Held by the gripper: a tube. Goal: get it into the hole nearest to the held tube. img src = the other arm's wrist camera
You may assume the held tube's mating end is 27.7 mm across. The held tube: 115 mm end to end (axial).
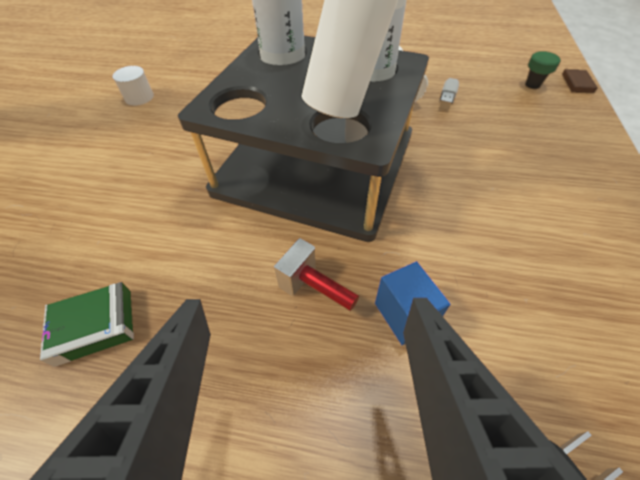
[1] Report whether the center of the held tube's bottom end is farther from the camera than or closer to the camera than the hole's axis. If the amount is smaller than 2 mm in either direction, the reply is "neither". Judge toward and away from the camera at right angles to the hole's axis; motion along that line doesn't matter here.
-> neither

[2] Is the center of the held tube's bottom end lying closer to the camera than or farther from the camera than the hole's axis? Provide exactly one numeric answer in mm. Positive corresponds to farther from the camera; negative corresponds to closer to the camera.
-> 0

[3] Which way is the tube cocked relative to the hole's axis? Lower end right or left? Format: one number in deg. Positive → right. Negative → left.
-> -16

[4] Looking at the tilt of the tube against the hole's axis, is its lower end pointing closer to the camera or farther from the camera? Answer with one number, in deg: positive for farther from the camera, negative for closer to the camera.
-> -13

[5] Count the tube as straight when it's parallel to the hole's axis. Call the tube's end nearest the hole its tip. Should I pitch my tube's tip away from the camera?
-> Yes.
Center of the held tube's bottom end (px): (330, 105)
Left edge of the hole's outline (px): (311, 122)
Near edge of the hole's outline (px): (340, 141)
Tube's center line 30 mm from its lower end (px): (350, 36)
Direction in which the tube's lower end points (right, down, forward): [-0.27, 0.72, 0.64]
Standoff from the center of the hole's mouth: 10 mm
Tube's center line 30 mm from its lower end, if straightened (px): (330, 38)
